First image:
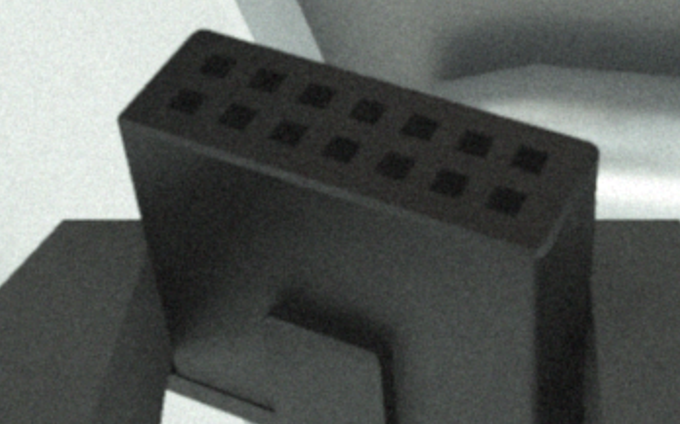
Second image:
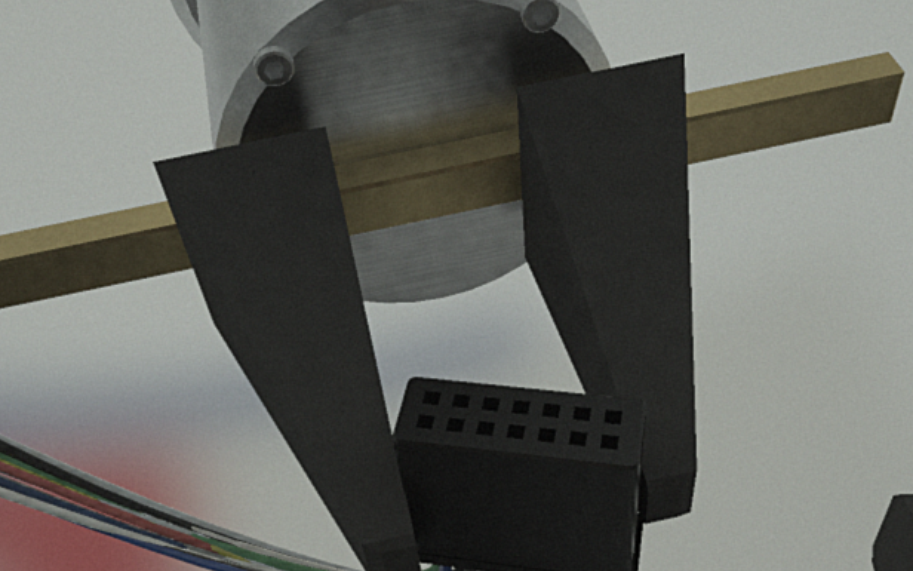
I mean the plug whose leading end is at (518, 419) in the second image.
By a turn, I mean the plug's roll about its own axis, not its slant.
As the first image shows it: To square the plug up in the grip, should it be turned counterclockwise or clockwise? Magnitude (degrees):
counterclockwise, 23°
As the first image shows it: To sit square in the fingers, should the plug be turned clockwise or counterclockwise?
counterclockwise
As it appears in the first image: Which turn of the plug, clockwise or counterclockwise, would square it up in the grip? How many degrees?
counterclockwise, 23°
